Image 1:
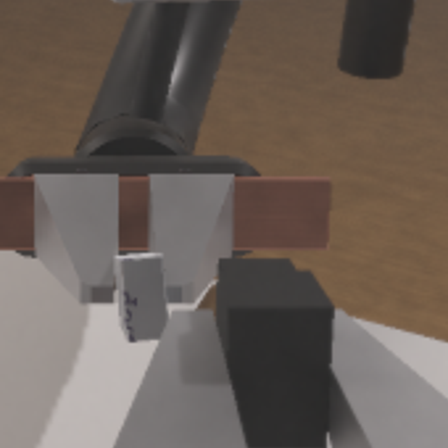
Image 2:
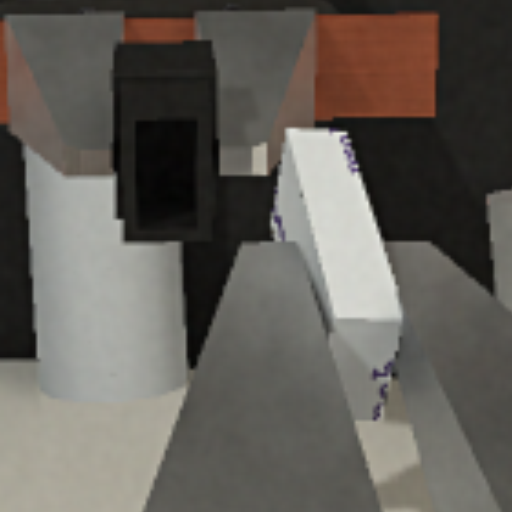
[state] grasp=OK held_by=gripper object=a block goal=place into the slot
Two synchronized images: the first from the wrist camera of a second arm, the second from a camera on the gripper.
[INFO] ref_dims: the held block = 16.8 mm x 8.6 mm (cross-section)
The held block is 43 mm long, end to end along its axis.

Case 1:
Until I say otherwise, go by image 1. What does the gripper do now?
Swing the block's rear end 6 degrees right and 13 degrees toward the camera, pivoting on its tip. Twist it 5 degrees counterclockwise, as seen from its rear end. Shift the block 2.0 cm right and 0.6 cm away from the camera. Then push it straight in.
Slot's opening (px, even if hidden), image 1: (252, 312)
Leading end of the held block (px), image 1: (145, 299)
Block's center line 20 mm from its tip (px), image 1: (139, 293)
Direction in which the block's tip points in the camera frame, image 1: [0.03, 0.02, -1.00]
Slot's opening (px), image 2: (166, 175)
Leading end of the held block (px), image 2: (307, 177)
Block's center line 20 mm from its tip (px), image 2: (328, 257)
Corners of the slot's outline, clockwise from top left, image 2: (134, 120), (197, 119), (197, 229), (136, 229)
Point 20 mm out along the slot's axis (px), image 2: (168, 222)
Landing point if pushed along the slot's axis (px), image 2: (303, 166)
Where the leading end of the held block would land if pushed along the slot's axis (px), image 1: (145, 306)
